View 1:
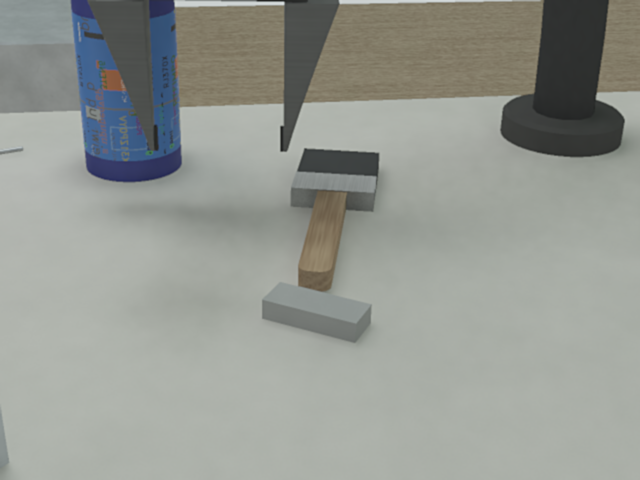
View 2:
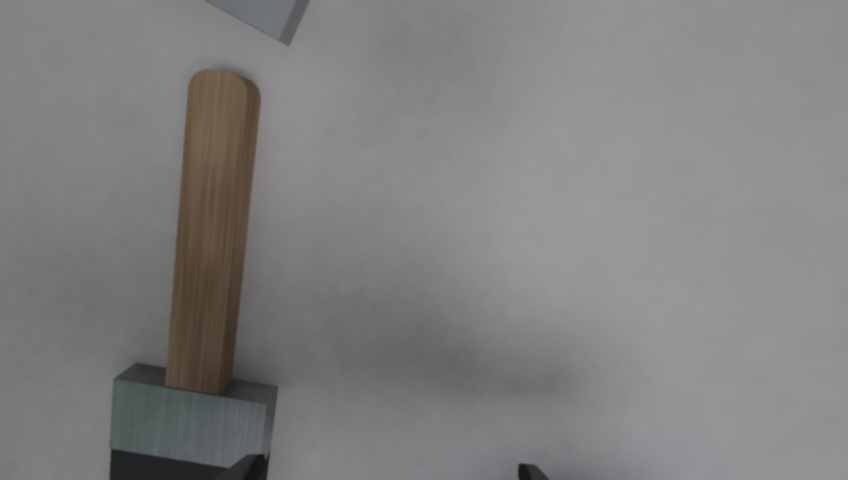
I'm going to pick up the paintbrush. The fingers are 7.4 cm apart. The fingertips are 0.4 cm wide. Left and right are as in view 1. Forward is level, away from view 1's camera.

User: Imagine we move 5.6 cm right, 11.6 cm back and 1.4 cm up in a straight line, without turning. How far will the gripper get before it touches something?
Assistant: All the way
